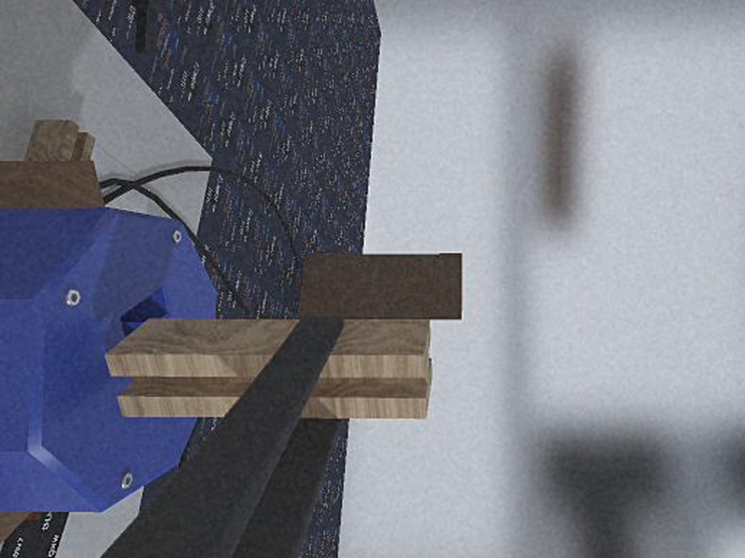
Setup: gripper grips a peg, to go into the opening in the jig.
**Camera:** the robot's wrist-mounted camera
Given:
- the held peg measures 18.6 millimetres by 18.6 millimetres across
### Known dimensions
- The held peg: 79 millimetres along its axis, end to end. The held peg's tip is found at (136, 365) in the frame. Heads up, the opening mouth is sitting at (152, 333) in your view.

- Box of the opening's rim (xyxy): [123, 290, 177, 378]
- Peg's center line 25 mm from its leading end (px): (227, 366)
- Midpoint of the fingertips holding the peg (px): (328, 353)
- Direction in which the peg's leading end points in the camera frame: [-1.00, 0.00, 0.03]
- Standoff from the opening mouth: 7.7 mm
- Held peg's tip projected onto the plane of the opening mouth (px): (108, 365)
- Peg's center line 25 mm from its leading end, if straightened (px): (227, 366)
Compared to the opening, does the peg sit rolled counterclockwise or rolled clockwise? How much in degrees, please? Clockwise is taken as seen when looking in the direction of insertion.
Counterclockwise, 1 degree
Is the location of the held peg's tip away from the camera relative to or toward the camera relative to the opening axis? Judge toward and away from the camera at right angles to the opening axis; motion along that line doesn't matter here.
Toward
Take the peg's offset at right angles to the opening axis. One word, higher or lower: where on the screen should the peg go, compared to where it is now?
higher
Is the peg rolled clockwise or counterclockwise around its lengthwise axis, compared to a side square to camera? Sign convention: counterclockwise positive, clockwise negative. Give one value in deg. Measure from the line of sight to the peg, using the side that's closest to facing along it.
33
